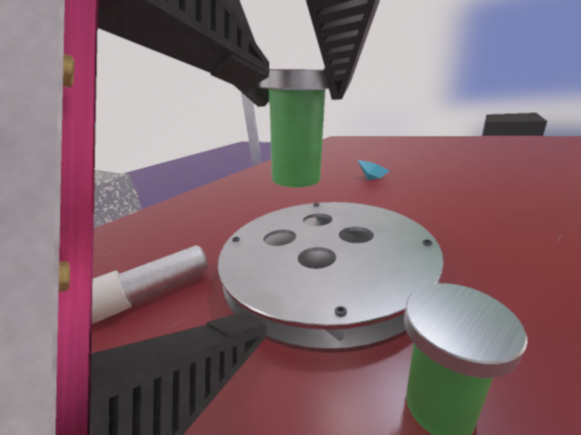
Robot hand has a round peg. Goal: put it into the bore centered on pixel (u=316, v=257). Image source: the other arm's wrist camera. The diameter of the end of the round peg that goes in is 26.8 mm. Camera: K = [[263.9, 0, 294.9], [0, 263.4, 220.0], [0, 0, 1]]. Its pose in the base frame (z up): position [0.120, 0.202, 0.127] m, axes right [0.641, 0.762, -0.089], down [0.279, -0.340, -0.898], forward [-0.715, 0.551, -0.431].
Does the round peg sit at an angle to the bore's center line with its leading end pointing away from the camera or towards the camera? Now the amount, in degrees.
3° away
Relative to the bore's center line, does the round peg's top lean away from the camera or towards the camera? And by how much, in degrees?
3° towards
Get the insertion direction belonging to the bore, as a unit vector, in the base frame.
[0.00, 0.00, -1.00]
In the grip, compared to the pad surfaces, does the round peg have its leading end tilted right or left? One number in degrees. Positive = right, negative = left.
-7
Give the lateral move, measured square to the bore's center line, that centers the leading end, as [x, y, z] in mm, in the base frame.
[-7.0, 17.9, 0.0]
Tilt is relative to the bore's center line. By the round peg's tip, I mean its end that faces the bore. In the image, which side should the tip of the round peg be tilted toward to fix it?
Right
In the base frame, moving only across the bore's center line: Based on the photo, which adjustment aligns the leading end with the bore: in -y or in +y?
+y
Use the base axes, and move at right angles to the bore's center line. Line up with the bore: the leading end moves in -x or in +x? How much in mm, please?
7.0 mm -x
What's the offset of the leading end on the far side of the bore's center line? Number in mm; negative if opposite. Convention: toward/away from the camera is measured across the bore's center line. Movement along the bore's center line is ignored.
-17.0
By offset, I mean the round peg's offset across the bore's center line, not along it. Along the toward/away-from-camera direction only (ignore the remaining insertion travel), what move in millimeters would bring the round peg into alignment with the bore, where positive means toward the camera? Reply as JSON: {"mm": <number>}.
{"mm": -17.0}
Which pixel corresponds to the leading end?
(296, 178)
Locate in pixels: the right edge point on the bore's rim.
(336, 255)
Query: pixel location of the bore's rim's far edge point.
(315, 247)
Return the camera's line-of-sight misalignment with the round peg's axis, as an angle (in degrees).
70
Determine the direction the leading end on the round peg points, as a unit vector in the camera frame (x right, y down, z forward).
[-0.01, 0.88, 0.48]
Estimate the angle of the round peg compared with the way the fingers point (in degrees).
31
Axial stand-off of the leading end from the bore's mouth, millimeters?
64.1 mm
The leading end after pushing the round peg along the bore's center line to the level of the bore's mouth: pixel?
(304, 272)
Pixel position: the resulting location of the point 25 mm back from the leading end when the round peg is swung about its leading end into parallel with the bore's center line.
(291, 131)
